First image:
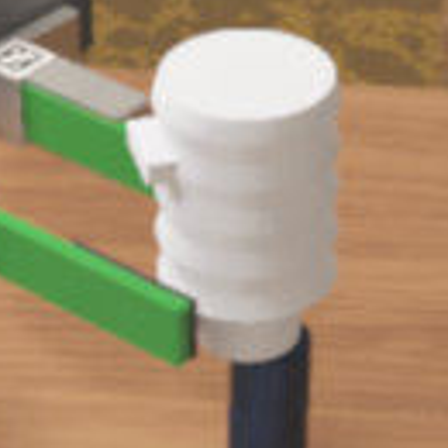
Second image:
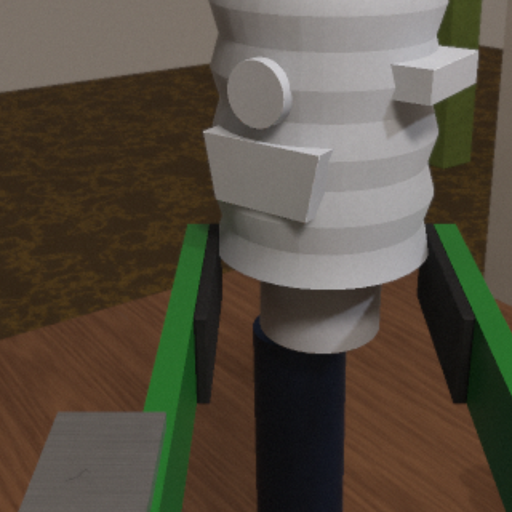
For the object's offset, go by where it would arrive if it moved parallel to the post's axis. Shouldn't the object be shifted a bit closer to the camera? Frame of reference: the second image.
No
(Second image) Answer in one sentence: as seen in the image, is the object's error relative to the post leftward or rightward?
Its error is rightward.
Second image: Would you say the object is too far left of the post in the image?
No
